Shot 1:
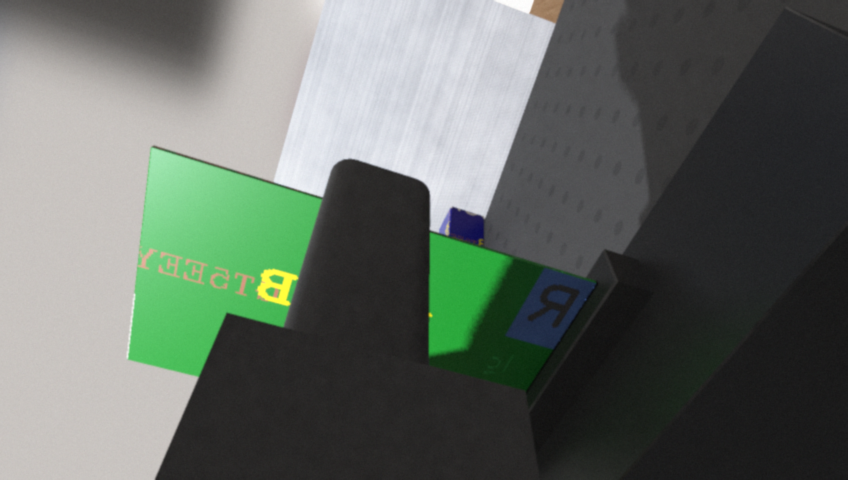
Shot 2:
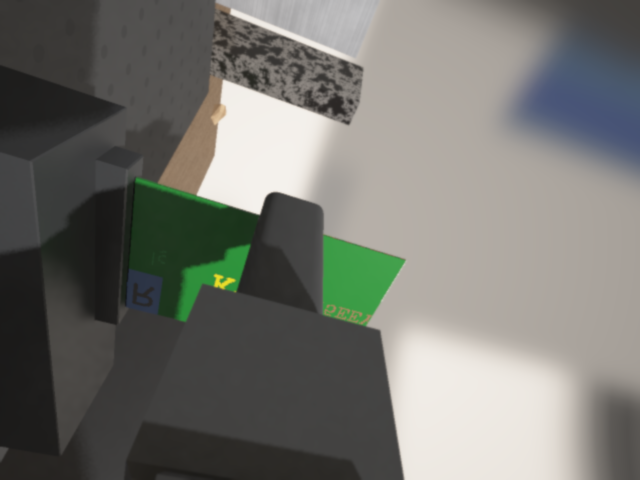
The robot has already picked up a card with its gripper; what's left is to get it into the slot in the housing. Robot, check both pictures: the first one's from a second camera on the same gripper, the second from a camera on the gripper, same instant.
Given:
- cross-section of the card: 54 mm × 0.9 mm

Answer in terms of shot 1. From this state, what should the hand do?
It's lined up and straight, so guide it straight in.
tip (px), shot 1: x=537, y=373
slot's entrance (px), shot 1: x=538, y=373
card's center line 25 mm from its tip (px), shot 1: x=430, y=344
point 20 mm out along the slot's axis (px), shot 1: x=453, y=350
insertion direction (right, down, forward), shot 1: [0.94, 0.28, 0.17]
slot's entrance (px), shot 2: x=129, y=249
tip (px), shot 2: x=130, y=249
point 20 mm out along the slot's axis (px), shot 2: x=191, y=266
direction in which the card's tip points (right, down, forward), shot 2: [-0.94, -0.29, -0.18]
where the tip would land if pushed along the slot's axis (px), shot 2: x=129, y=249
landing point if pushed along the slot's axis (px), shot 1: x=538, y=373
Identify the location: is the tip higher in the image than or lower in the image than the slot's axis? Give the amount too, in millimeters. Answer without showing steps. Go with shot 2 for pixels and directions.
0.0 mm
